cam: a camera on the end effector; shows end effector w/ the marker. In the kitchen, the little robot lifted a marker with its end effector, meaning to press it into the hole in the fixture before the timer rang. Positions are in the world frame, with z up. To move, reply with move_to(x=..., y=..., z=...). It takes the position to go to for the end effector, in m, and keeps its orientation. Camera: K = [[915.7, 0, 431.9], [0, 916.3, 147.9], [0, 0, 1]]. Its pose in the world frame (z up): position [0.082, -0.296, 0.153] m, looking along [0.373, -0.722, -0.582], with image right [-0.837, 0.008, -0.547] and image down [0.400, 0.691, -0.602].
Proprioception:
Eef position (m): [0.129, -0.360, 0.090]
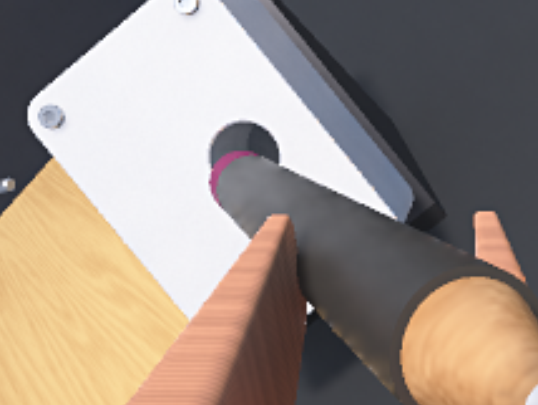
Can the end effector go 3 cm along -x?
move_to(x=0.099, y=-0.360, z=0.090)
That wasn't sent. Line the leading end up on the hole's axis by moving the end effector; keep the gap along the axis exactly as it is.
move_to(x=0.127, y=-0.363, z=0.093)
